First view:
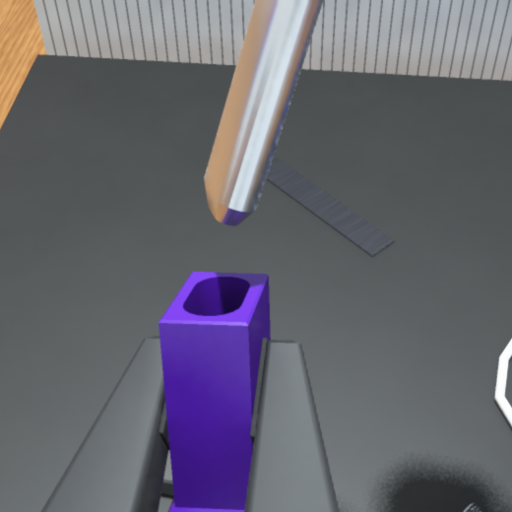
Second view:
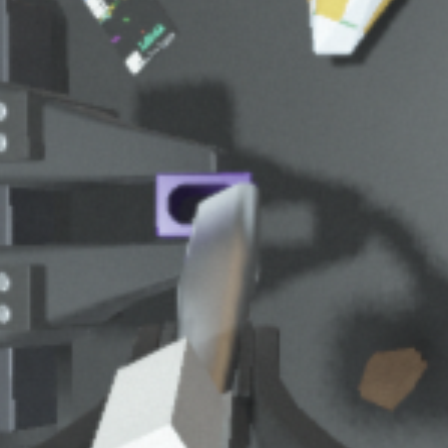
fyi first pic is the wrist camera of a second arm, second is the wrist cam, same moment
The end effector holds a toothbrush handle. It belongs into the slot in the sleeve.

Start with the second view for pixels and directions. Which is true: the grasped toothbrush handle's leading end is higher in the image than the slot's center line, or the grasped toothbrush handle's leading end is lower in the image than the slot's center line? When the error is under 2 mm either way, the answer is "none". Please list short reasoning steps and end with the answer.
Leading end at [228, 201], slot at [204, 204]
Gap along the axis ≈ 12.5 mm
Pushed straight in, it lands at [230, 206]
Its miss has a component of 1.6 px down in the image
Scale that way ≈ 4.38 px/mm
Offset = 1.6 / 4.38 = 0.4 mm
Final answer: none
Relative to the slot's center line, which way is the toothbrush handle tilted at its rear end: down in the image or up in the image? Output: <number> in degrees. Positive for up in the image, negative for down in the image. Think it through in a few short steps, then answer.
Leading end at [228, 201]
50 mm back along its center line: [218, 277]
If it were straight, that would be at [221, 179]
The difference has a component of 97.6 px down in the image
At about 6.01 px/mm, that's 97.6 / 6.01 = 16.2 mm
Its rear end leans asin(16.2 / 50) = 19° that way, so its leading end points up in the image
Final answer: -19
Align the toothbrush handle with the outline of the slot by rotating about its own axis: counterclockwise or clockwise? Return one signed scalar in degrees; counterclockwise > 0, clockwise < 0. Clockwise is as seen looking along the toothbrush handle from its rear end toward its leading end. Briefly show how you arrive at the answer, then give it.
Across its leading end, its midline runs from [211, 211] to [246, 192]
Matched to the slot, that would run from [208, 201] to [249, 201]
So it's rolled about 27° counterclockwise
Final answer: -27
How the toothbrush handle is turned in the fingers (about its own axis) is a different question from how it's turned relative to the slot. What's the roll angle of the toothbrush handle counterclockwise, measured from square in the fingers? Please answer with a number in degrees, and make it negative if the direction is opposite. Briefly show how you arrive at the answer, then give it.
Across its leading end, its midline runs from [211, 211] to [246, 192]
Square in the fingers, that would run from [208, 201] to [249, 201]
So it's rolled about 27° counterclockwise
Final answer: 27
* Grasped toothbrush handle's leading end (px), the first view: [223, 214]
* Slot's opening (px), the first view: [217, 295]
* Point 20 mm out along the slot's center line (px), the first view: [211, 180]
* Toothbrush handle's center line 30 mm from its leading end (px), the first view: [275, 42]
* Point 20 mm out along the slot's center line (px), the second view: [199, 197]
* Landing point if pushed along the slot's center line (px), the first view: [226, 282]
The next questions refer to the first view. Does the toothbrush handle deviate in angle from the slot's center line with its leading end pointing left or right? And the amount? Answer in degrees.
Left, 18°
